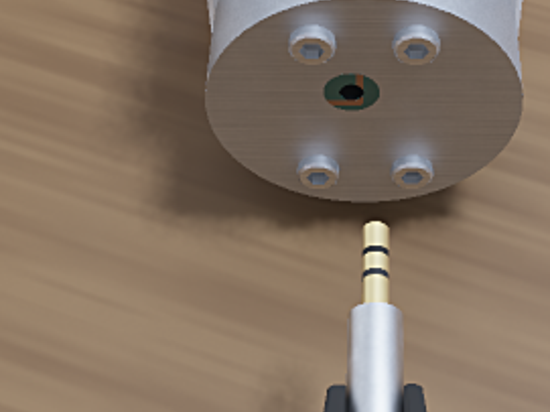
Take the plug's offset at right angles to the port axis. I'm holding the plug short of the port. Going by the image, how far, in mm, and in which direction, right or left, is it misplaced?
3.6 mm, right
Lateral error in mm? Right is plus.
3.6 mm
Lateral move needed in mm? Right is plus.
-3.6 mm
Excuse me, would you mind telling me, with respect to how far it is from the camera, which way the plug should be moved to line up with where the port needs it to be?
Farther from the camera
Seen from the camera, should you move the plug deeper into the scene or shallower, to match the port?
Deeper
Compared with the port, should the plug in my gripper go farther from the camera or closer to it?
It should go farther from the camera.
